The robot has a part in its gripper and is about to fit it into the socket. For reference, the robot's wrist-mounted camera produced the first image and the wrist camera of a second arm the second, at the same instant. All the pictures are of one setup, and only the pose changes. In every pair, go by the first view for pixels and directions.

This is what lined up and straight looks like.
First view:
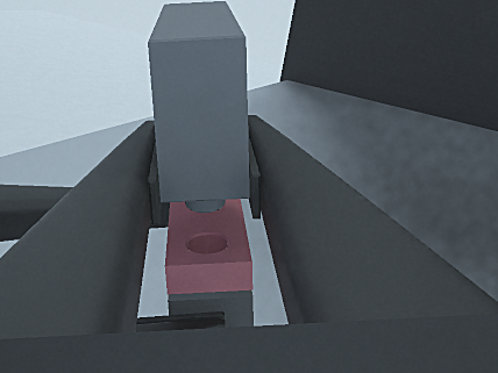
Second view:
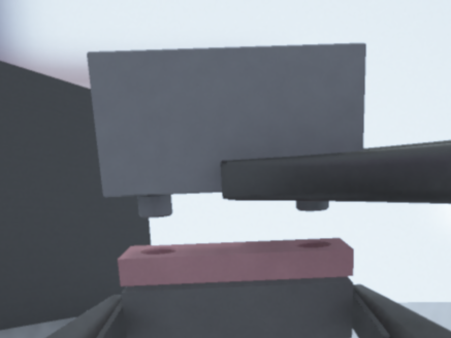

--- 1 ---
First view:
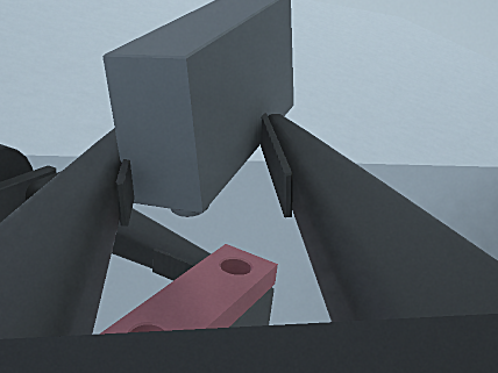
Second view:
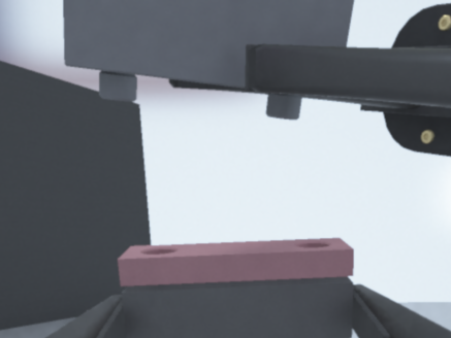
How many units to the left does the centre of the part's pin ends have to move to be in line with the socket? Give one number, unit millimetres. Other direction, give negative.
+4

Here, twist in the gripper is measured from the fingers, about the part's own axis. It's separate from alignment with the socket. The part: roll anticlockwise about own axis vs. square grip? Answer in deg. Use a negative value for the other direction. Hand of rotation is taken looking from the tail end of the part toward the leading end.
-26

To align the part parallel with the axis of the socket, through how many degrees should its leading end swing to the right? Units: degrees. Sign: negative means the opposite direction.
-10

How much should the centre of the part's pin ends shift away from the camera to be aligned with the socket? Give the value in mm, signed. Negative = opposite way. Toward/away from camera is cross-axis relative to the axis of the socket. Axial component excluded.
-5

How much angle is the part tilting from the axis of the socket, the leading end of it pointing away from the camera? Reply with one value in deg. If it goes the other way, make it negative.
+4
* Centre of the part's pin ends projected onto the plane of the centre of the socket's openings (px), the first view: [213, 287]

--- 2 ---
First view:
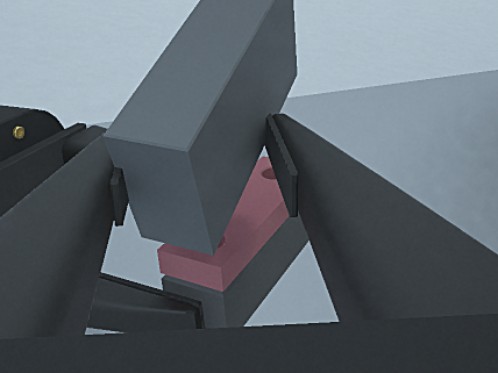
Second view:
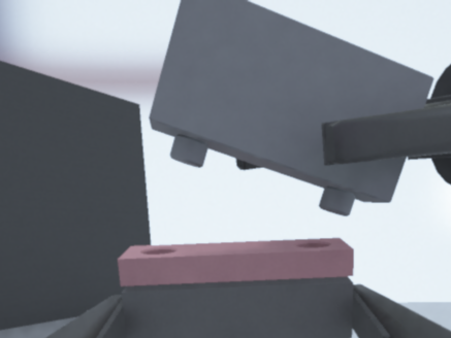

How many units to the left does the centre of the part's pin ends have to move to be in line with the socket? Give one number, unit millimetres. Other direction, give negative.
-3

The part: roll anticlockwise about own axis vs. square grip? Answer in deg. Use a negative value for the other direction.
-25

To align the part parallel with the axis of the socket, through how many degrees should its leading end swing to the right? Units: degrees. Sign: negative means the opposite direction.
-4

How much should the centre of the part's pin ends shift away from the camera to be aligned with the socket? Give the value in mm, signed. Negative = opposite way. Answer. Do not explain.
+7

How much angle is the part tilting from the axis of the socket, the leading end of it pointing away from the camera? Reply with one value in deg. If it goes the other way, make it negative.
+21
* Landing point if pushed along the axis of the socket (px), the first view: [234, 215]
